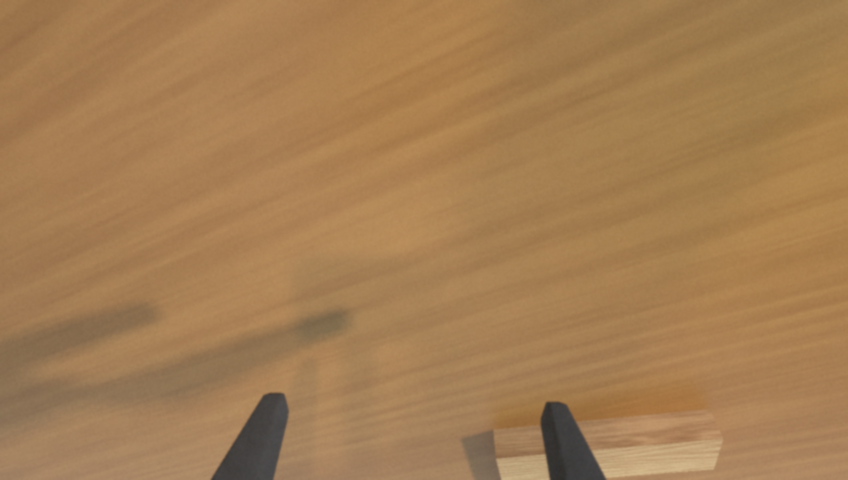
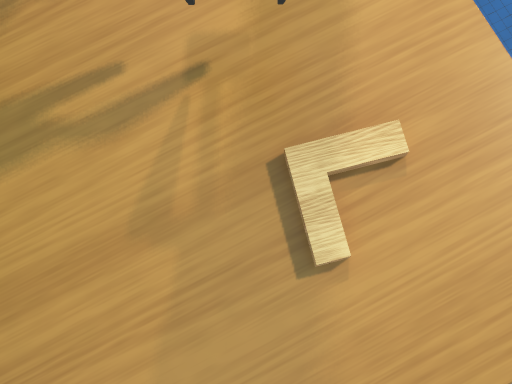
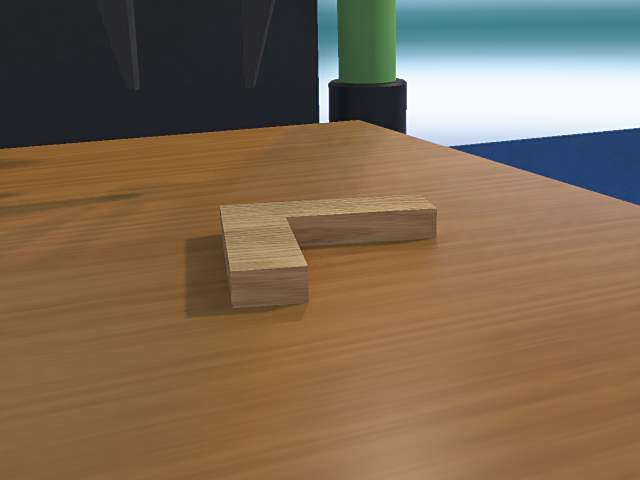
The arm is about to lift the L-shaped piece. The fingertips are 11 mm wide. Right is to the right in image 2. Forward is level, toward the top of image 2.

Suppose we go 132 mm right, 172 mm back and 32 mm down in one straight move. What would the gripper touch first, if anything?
Nothing
